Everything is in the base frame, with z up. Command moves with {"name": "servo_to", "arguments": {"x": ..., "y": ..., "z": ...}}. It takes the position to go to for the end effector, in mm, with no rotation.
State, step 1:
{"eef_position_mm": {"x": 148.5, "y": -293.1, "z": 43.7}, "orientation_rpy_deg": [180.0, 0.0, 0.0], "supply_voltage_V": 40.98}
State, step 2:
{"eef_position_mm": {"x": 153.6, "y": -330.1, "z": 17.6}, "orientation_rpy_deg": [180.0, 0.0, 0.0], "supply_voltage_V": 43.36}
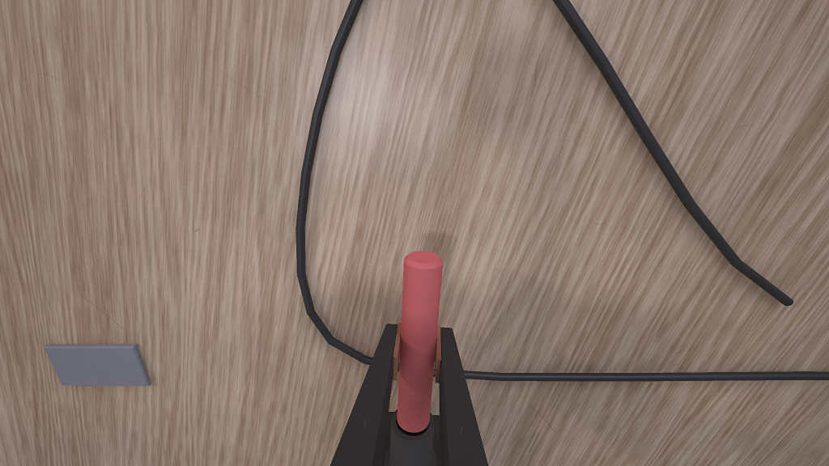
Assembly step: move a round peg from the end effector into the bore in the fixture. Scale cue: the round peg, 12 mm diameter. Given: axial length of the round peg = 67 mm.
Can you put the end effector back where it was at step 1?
{"name": "servo_to", "arguments": {"x": 148.5, "y": -293.1, "z": 43.7}}
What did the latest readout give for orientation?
[180.0, 0.0, 0.0]
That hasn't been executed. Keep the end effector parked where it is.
{"name": "servo_to", "arguments": {"x": 153.6, "y": -330.1, "z": 17.6}}
